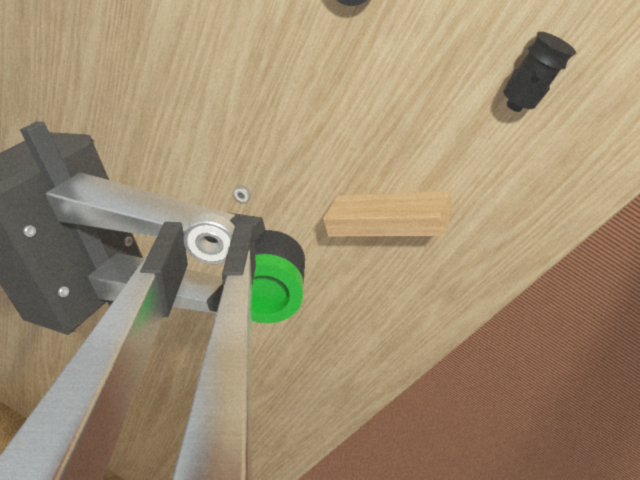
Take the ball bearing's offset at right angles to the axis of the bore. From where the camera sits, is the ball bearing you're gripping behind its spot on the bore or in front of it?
In front
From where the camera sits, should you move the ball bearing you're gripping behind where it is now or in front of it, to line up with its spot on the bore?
Behind
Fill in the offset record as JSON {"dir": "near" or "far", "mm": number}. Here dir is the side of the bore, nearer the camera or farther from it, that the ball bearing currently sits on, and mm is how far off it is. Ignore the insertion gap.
{"dir": "near", "mm": 21.1}
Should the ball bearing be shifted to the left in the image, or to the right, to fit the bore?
It should be shifted to the right.
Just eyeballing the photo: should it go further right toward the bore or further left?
It should go further right.
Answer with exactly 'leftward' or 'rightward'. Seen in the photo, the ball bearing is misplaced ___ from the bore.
leftward
